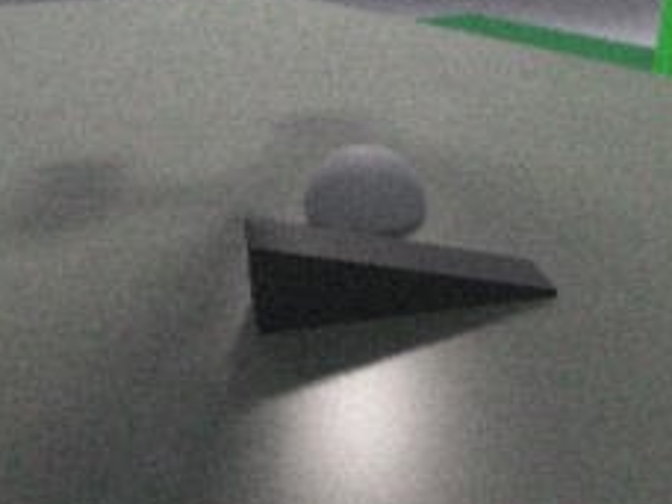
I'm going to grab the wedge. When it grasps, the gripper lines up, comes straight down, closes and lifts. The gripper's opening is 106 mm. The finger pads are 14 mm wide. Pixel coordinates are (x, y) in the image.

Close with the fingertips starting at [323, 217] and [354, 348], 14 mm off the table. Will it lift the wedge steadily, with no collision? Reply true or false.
true
